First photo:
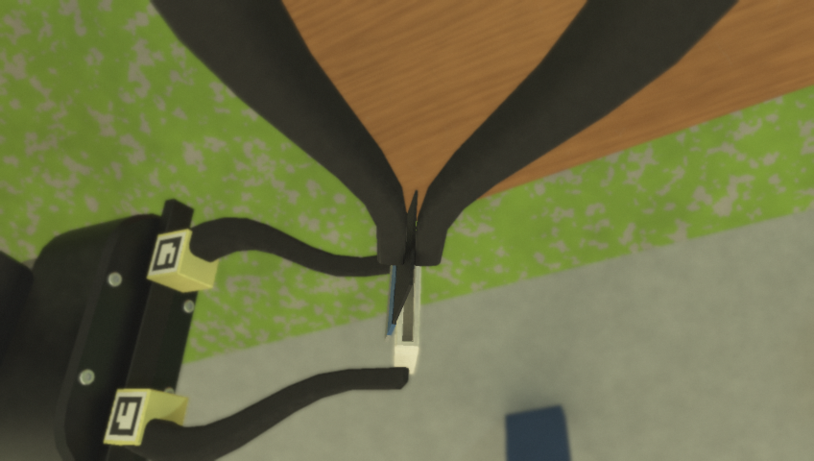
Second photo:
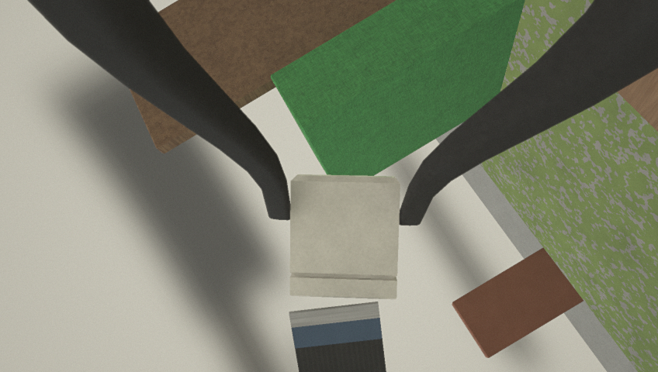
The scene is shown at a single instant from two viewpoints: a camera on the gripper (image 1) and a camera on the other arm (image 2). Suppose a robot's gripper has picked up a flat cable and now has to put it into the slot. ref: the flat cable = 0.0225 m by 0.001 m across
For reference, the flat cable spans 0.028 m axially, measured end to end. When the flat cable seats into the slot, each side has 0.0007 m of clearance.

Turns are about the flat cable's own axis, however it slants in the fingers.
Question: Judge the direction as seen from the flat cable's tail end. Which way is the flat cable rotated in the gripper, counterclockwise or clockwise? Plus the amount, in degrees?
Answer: clockwise, 2 deg
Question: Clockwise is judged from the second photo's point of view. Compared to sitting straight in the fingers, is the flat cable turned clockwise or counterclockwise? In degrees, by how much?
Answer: counterclockwise, 2 deg
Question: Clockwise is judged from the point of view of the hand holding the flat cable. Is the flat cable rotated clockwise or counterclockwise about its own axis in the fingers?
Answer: clockwise
